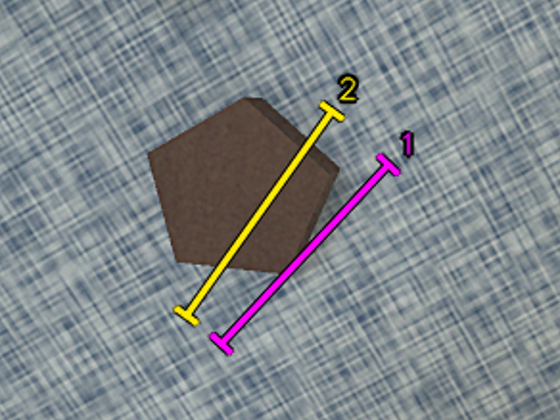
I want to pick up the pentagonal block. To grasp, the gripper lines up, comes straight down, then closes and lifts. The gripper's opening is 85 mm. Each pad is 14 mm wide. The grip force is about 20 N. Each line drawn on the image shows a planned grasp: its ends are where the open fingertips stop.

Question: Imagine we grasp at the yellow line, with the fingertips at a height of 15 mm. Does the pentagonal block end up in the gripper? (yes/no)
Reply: yes
